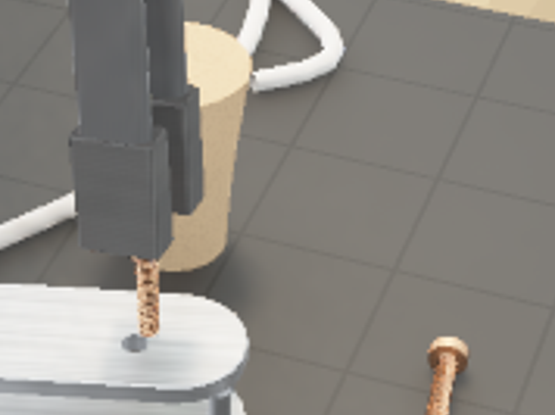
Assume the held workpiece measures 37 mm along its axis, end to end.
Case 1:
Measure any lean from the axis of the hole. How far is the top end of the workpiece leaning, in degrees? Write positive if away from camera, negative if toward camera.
+9°
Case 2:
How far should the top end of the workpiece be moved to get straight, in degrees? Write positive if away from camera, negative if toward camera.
-9°
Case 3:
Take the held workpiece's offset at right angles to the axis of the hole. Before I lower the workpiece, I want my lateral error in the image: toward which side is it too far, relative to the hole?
The right.
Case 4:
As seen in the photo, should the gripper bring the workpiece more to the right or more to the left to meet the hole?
It should bring it more to the left.
